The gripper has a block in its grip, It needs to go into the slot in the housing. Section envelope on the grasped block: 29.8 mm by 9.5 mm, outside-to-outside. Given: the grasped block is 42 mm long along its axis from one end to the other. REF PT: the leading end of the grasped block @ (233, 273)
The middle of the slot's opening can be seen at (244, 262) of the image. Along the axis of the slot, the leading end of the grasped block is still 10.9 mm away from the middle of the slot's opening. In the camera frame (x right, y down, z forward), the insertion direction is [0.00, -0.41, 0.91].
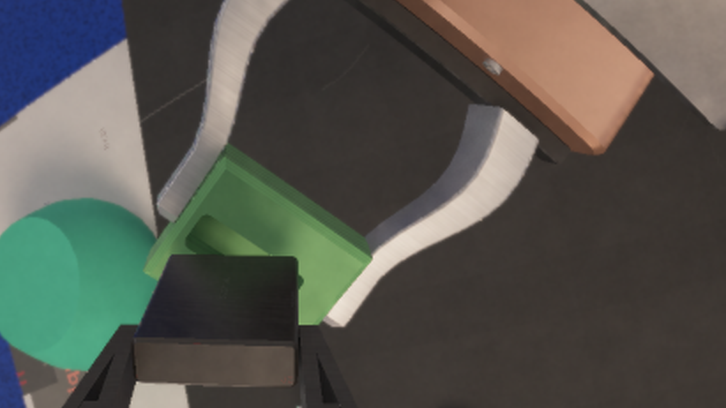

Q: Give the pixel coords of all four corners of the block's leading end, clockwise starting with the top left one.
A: (171, 255), (295, 257), (294, 290), (172, 288)

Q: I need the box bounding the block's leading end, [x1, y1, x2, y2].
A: [171, 255, 295, 290]

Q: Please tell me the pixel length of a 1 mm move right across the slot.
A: 4.1

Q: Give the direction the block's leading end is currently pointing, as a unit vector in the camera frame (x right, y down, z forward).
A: [0.04, -0.38, 0.92]

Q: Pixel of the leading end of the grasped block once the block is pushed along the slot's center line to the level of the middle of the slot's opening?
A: (234, 254)

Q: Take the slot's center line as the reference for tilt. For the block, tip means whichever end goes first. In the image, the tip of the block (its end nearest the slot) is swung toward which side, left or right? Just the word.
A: right

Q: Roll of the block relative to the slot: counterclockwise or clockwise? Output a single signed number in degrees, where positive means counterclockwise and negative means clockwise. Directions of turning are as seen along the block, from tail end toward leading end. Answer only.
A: 36

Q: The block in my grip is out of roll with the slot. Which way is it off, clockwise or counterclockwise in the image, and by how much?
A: Counterclockwise, by 36°.

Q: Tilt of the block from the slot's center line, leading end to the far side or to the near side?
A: Far side

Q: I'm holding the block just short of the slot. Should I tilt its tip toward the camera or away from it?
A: Toward the camera.

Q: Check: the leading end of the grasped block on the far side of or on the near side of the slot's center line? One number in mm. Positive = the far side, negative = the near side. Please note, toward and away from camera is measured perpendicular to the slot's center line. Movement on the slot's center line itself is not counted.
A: -1.7

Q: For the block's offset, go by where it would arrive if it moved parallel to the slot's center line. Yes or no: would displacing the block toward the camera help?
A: No

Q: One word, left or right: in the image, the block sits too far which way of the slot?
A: left

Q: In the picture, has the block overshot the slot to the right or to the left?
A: It has overshot to the left.
